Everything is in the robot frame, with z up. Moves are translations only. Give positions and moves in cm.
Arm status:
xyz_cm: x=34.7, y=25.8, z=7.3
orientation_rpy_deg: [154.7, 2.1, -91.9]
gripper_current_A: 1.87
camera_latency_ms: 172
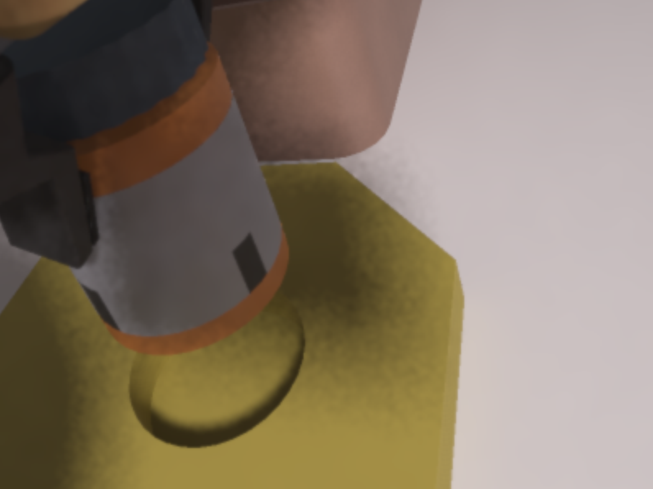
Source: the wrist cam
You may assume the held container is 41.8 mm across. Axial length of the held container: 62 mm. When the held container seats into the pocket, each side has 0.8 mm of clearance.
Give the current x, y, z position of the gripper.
x=34.7, y=25.8, z=7.3
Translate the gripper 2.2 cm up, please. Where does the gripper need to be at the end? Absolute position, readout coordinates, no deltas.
x=34.7, y=25.8, z=9.5
